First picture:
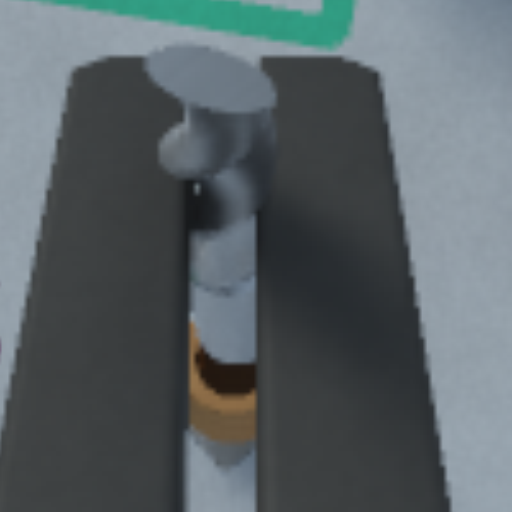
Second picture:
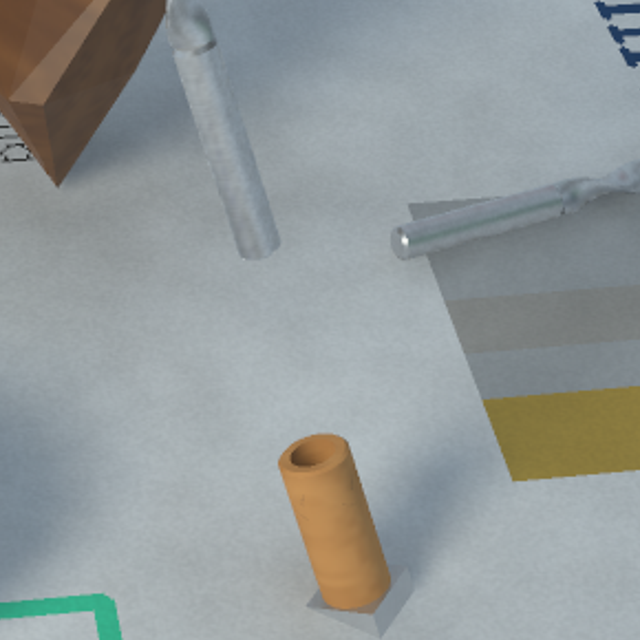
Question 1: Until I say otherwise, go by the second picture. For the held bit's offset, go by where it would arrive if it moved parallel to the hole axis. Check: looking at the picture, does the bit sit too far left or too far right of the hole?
Too far right

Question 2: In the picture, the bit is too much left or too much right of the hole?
Too much right

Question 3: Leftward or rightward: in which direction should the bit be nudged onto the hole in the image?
Leftward

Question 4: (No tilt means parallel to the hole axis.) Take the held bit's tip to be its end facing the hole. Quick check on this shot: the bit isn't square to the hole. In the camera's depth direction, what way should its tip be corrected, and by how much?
Toward the camera, 2°
